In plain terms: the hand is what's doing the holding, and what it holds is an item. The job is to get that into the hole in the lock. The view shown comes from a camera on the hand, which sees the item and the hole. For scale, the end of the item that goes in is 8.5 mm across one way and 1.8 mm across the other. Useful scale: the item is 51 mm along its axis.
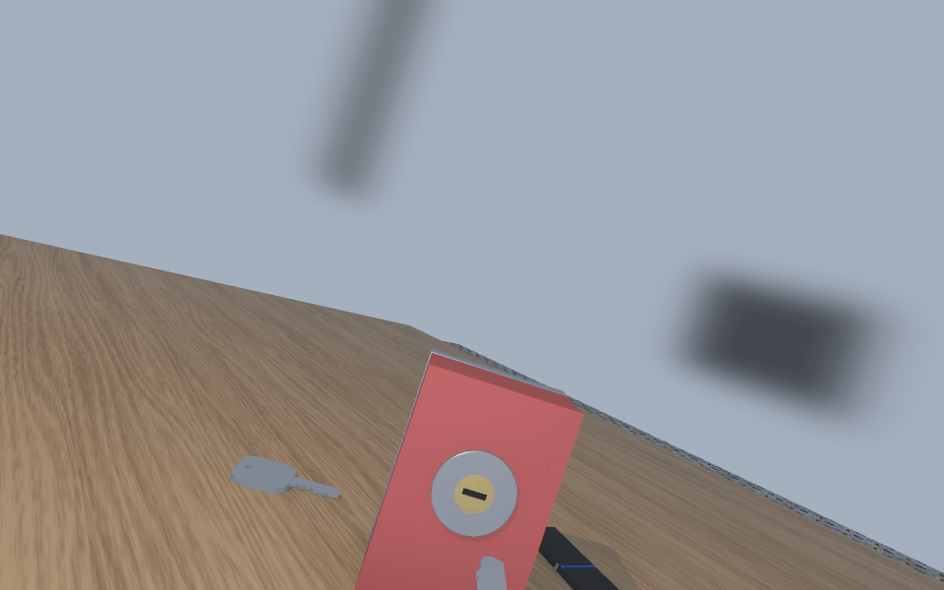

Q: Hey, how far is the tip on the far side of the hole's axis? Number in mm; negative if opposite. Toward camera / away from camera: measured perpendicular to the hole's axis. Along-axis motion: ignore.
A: 3.2

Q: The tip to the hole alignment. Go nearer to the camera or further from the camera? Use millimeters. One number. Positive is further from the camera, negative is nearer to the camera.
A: -3.2

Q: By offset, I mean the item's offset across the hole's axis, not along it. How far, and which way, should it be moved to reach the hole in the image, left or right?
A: 1.4 mm left

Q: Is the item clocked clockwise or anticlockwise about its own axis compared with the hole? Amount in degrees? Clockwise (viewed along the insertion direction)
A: anticlockwise, 17°

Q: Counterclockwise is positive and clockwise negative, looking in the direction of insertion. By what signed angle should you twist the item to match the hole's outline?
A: -17°
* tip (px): [487, 559]
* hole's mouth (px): [474, 494]
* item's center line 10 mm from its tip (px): [489, 580]
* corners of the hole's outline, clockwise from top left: [463, 487], [487, 494], [485, 501], [461, 493]
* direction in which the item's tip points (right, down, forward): [-0.01, -0.02, 1.00]
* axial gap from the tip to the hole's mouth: 36.0 mm
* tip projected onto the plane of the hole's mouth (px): [479, 502]
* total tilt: 2°
